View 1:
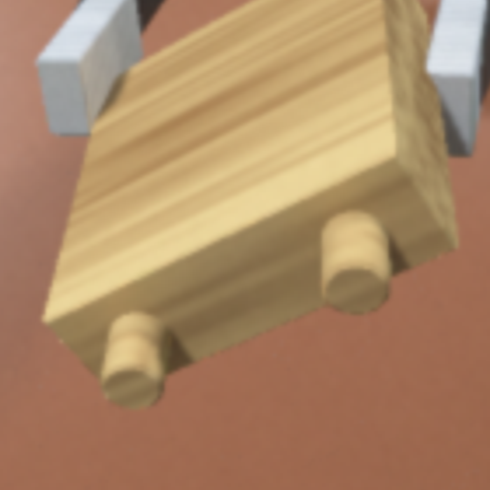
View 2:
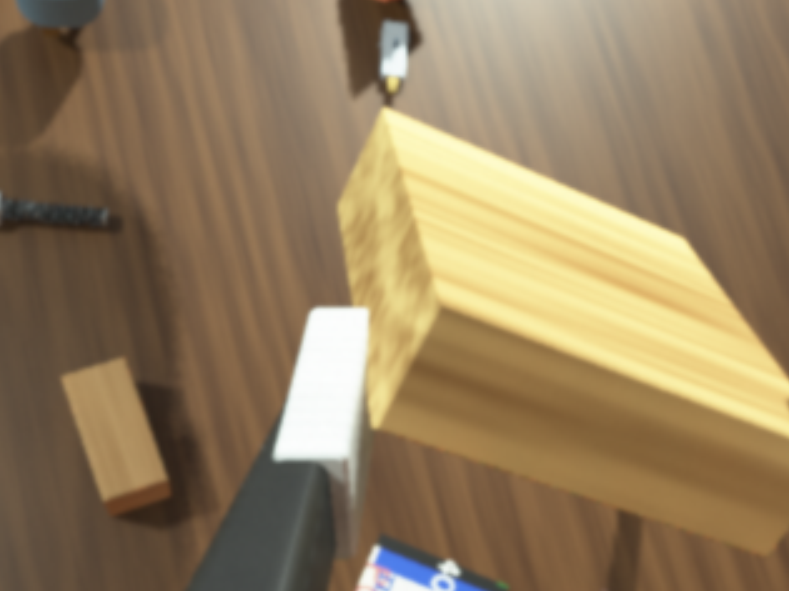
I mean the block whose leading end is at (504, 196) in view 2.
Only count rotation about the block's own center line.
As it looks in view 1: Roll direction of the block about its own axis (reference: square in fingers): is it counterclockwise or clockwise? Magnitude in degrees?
27° counterclockwise
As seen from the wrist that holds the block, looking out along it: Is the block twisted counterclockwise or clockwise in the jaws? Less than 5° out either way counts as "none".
clockwise
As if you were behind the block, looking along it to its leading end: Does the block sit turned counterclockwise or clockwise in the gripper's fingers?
clockwise
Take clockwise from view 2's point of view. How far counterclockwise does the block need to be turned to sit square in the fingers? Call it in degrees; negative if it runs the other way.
27
